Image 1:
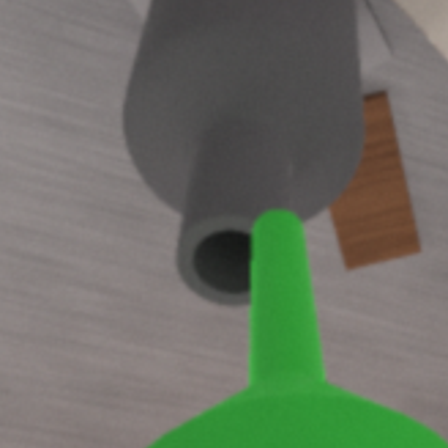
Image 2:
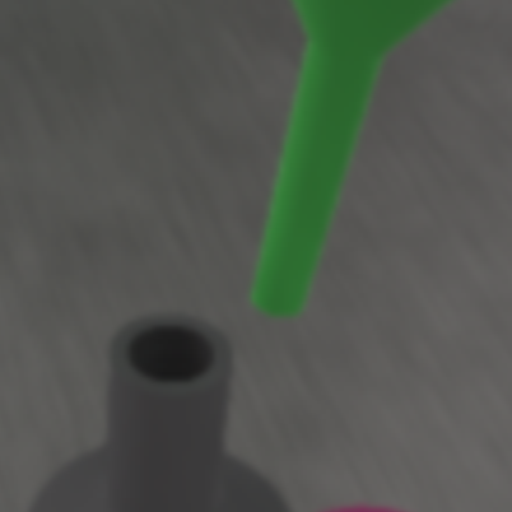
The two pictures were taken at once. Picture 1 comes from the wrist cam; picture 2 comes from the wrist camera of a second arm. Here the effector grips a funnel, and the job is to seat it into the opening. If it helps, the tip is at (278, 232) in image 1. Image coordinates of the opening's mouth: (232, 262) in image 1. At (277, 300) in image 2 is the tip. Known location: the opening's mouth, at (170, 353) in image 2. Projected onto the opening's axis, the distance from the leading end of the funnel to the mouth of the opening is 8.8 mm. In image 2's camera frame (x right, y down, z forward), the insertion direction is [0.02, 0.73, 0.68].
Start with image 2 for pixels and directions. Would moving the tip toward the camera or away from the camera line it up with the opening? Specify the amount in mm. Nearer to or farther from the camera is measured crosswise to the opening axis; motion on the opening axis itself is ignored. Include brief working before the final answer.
Image 2: tip at (277, 300), opening at (170, 353)
Image 1: tip at (278, 232), opening at (232, 262)
Let g be the gap along the axis, d the offset away from image 2's camera, and s the offset to the right in image 2
s ≈ 13.8 mm
In image 2 it looks 7.8 mm out along the axis: 0.75 g + 0.66 d - 0.03 s = 7.8
In image 1 it looks -4.9 mm out along the axis: 0.6 g - 0.46 d - 0.65 s = -4.9
Solving: g = 8.7 mm, d = 2.5 mm
Final answer: 2.5 mm toward
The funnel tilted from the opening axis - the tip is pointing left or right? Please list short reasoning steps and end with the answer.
Tip at (277, 300)
30 mm back along its center line: (329, 107)
If it were straight, that would be at (300, 108)
The difference has a component of 29.7 px right
At about 8.35 px/mm, that's 29.7 / 8.35 = 3.6 mm
Its back end leans asin(3.6 / 30) = 7° that way, so its tip points left
Final answer: left
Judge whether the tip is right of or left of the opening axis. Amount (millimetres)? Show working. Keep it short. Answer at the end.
Tip at (277, 300), opening at (170, 353)
Gap along the axis ≈ 8.8 mm
Pushed straight in, it lands at (271, 349)
Its miss has a component of 100.3 px right
Scale that way ≈ 7.25 px/mm
Offset = 100.3 / 7.25 = 13.8 mm
Final answer: 13.8 mm right
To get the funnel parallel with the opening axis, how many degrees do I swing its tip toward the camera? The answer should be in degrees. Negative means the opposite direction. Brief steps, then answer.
If it were straight, the funnel would be seen about 51° from end-on
It's seen about 54° from end-on
Its back end leans 54 - 51 = 3° away from the camera, so its tip points toward the camera
Final answer: -3
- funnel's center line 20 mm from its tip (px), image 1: (283, 310)
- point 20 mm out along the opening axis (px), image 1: (224, 349)
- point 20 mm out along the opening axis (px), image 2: (177, 237)
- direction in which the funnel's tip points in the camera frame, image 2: [-0.10, 0.74, 0.67]
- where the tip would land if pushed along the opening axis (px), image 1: (279, 197)
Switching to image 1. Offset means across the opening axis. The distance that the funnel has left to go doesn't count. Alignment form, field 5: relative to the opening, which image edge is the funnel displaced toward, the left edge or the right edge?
Right edge
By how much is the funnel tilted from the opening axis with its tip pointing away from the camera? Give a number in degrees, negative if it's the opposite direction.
7
